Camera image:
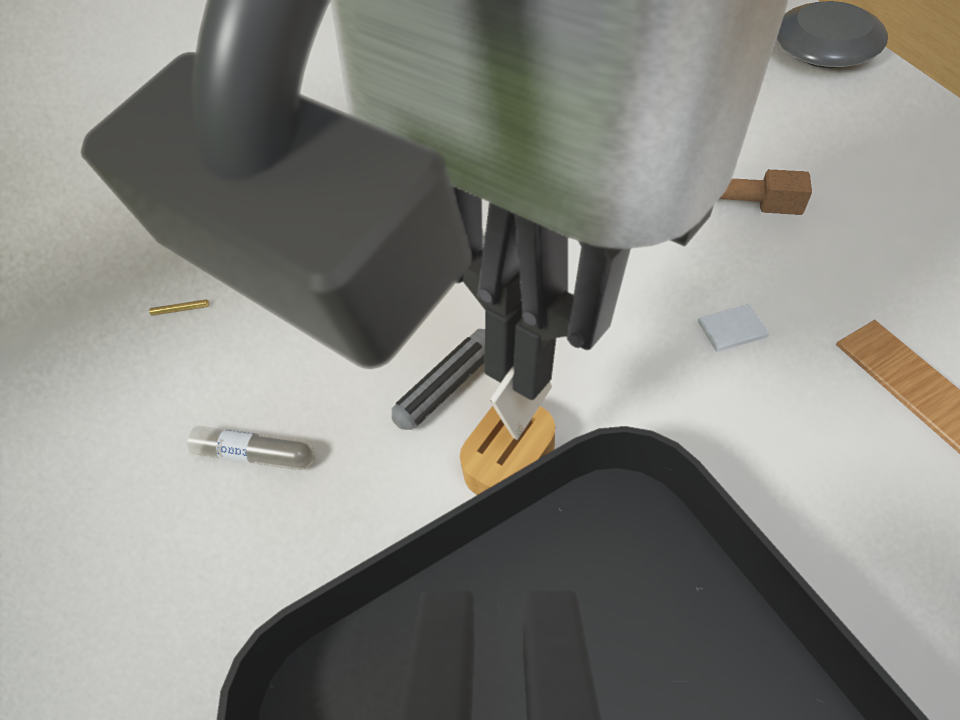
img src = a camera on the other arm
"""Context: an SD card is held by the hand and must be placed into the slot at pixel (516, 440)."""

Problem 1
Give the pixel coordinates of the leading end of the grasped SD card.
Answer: x=532, y=412
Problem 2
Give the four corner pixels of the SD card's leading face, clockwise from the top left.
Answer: x=547, y=384, x=552, y=387, x=517, y=440, x=512, y=437
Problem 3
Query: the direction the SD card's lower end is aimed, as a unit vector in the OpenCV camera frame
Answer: [0.28, 0.48, 0.84]
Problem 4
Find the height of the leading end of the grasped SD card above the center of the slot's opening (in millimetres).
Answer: 21.6 mm
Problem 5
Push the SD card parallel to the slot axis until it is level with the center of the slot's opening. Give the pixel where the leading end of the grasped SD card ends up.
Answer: x=533, y=440
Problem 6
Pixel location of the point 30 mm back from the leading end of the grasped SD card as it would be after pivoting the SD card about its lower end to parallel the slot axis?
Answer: x=531, y=365
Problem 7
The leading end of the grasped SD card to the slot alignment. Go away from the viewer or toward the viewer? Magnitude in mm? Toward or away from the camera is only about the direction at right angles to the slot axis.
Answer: away, 0.2 mm
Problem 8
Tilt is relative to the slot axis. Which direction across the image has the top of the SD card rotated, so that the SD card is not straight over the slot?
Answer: Left
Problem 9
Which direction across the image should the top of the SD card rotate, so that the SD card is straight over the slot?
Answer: Right
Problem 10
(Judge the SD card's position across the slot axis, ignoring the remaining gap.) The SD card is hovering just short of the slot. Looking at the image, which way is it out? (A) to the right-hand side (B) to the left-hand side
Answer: A
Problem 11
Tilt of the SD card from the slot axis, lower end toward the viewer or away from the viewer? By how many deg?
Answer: away, 5°
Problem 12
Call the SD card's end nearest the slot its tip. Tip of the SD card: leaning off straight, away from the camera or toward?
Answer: Away
